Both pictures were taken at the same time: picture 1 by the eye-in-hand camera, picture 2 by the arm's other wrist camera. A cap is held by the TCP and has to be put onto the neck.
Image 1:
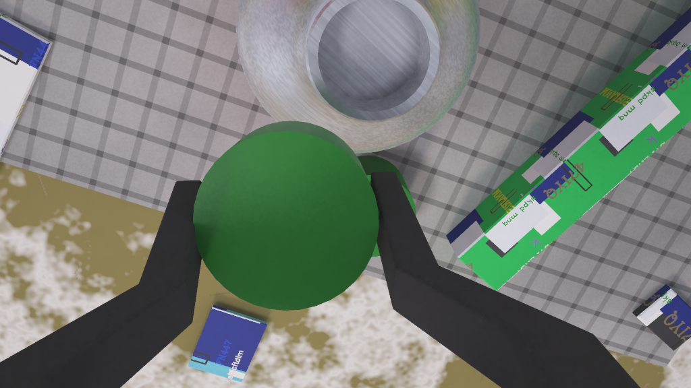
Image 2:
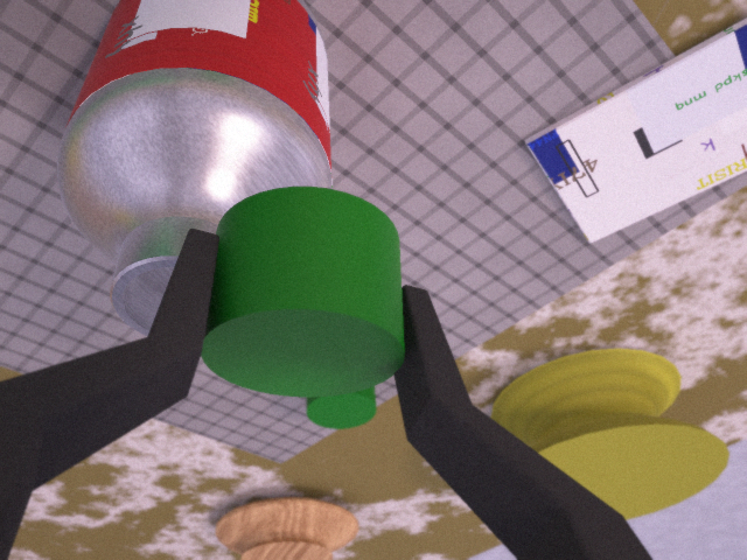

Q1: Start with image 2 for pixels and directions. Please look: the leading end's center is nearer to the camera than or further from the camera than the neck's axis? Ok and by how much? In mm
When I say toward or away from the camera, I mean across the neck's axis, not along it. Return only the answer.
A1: Nearer, 24.4 mm
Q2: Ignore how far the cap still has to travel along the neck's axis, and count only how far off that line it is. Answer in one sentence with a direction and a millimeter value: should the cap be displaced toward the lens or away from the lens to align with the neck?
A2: It should be displaced 24.4 mm away from the lens.
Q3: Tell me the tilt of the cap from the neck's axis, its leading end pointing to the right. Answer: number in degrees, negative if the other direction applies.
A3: 1
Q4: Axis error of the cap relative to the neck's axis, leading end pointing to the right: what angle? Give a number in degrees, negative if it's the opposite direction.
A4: 1
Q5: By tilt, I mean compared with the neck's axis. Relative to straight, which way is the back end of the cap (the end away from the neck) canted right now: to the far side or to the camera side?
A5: Far side
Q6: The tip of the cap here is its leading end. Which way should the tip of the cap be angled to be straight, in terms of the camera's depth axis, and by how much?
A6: Away from the camera, 10°
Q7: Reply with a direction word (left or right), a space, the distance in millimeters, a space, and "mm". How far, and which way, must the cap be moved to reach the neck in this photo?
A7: left 22.2 mm
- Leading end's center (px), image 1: (292, 197)
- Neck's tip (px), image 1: (374, 56)
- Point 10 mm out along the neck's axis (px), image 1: (380, 64)
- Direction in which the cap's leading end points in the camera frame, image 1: [-0.04, -0.20, 0.98]
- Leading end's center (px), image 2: (308, 243)
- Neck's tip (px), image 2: (181, 305)
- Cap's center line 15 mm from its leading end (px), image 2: (305, 319)
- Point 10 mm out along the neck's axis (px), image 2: (174, 346)
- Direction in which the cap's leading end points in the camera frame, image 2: [-0.01, -0.85, 0.53]
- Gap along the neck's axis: 3.8 mm
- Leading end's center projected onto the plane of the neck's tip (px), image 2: (308, 228)
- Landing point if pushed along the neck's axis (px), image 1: (293, 190)
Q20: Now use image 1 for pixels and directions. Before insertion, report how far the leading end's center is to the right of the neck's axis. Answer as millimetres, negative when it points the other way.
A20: -20.9
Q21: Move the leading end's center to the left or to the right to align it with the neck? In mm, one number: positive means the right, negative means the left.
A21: 20.9
